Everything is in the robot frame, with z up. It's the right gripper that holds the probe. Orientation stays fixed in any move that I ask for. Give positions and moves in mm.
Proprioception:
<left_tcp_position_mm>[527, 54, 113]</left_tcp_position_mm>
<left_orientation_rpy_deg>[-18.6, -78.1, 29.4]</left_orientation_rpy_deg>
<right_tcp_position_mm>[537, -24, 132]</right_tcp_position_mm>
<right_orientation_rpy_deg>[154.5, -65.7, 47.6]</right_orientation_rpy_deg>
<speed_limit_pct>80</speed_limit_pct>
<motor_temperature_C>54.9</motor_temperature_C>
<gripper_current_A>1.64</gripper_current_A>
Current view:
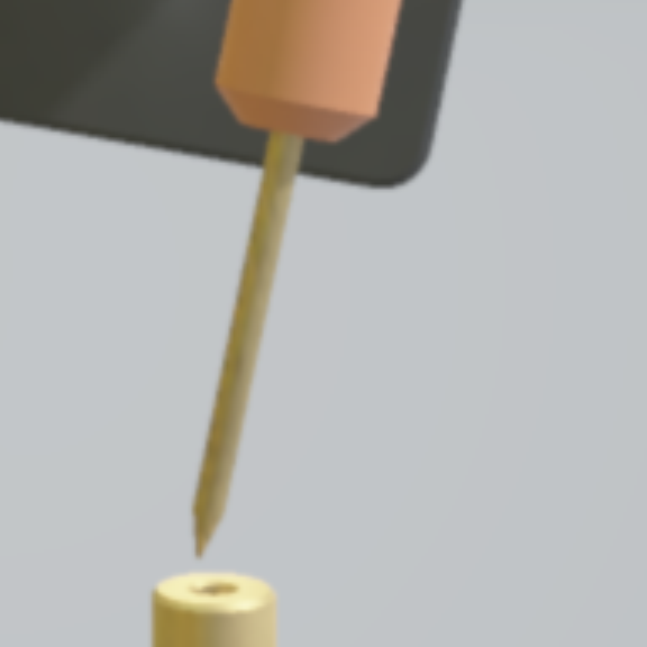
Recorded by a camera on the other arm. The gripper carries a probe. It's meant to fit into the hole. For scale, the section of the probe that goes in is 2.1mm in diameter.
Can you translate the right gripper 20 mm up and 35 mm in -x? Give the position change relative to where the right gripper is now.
[-35, 0, 20]
